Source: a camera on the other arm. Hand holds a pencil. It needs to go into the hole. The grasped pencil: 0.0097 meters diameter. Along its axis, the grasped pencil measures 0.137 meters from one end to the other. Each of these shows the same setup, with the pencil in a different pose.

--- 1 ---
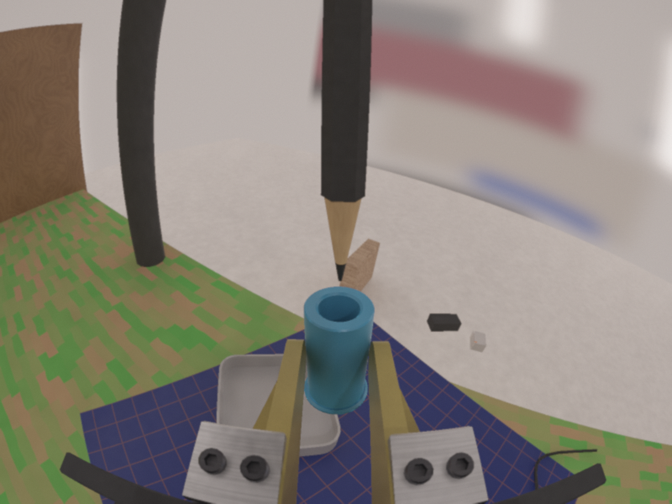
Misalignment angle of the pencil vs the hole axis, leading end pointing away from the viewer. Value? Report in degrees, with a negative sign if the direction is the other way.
0.0

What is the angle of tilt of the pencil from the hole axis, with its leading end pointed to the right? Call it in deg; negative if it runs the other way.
0.0

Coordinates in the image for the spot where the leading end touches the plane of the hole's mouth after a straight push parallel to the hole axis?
(339, 306)

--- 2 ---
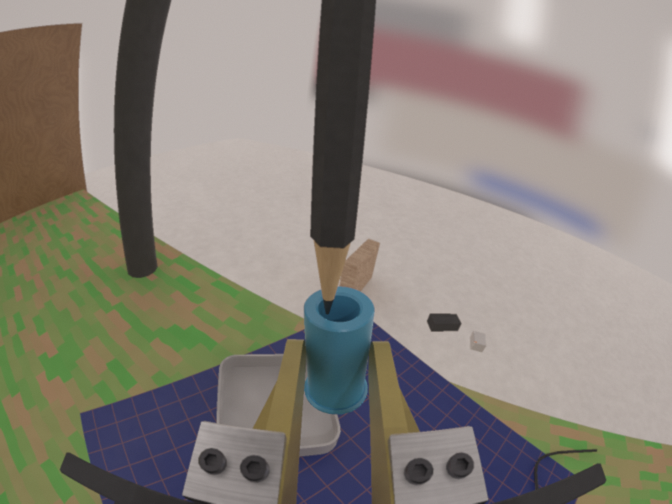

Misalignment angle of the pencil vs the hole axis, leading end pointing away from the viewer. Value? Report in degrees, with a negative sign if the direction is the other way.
2.4

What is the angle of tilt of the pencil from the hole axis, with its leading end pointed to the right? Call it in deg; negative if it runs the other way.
-2.5

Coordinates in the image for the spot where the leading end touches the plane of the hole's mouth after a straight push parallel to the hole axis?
(327, 313)

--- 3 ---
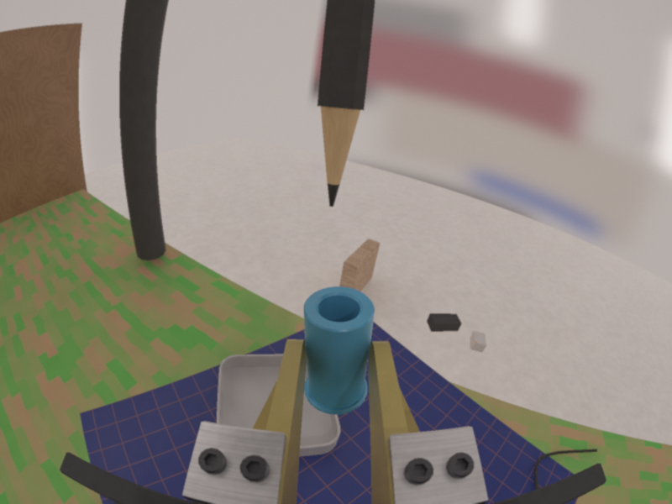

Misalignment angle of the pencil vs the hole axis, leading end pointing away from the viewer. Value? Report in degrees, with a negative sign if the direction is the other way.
-0.1

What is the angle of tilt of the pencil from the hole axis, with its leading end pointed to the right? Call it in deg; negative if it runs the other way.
-4.0

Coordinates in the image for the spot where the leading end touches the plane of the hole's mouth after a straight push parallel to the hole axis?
(330, 301)

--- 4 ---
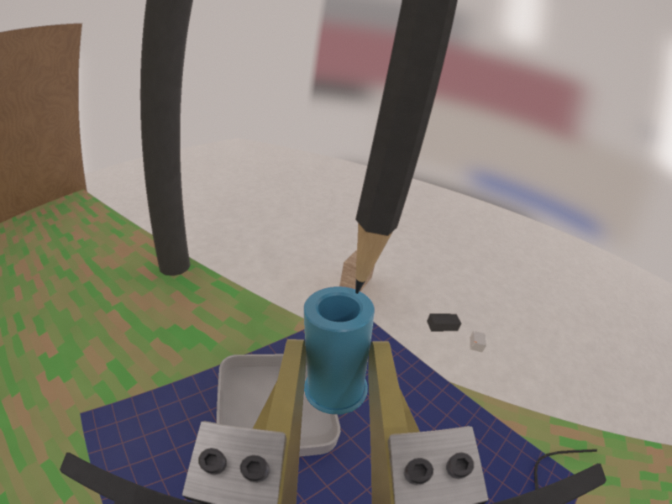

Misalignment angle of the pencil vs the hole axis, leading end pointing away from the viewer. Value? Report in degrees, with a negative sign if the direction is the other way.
8.7

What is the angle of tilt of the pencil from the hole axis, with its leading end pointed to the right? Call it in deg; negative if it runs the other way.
-8.3

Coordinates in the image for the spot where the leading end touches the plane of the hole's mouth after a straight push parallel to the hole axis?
(356, 301)

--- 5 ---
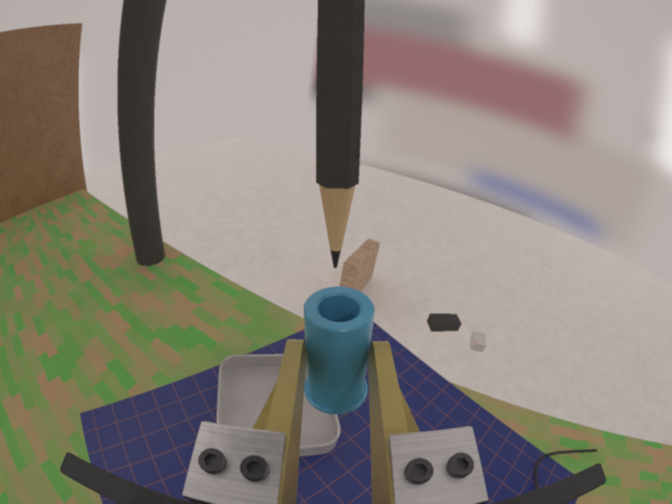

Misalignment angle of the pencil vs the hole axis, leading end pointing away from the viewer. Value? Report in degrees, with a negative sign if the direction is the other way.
0.0

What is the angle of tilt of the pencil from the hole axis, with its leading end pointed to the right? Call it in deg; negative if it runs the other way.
0.0

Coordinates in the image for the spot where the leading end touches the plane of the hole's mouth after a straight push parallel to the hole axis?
(334, 299)

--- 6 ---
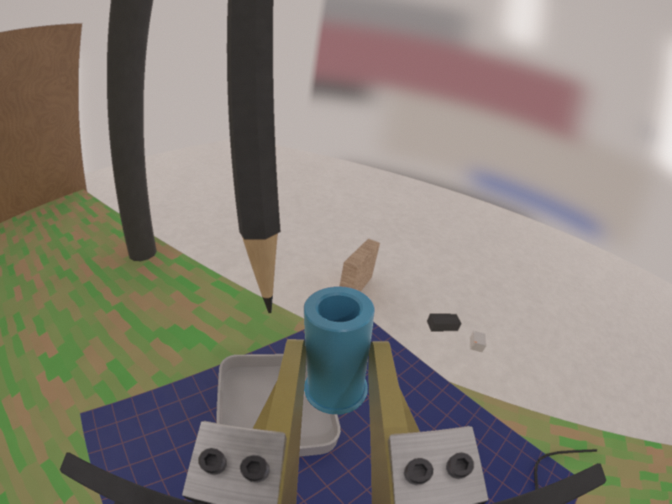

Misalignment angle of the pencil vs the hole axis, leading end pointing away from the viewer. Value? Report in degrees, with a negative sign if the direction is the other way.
-3.1

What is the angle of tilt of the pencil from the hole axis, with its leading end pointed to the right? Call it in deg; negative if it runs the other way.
1.0

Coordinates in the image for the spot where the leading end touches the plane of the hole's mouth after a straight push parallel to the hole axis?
(270, 315)

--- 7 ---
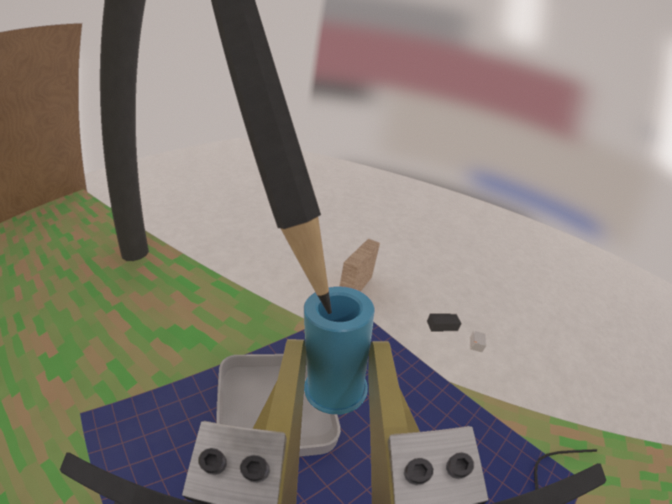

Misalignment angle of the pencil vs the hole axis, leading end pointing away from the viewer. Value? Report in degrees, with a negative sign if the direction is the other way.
-11.7

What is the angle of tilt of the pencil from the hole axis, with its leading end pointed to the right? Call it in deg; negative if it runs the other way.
17.8

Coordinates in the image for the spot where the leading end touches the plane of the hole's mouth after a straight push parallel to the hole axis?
(329, 331)

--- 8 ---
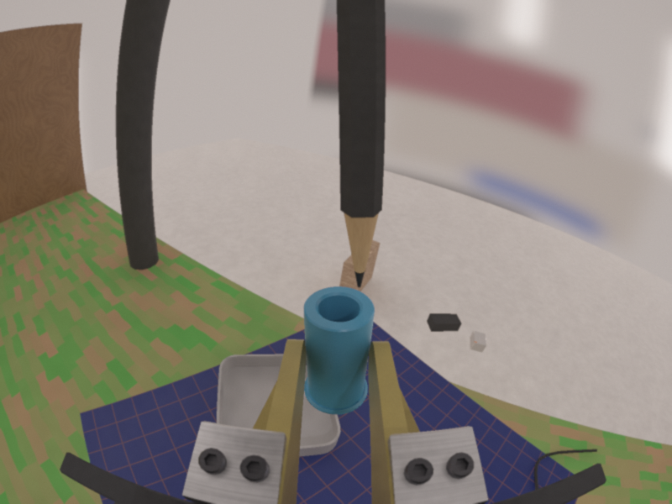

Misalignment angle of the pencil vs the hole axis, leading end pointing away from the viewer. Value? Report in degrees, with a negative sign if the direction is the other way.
2.4

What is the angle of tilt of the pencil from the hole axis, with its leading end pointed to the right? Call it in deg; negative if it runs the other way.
2.1

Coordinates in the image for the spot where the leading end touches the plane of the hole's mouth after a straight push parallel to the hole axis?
(358, 299)
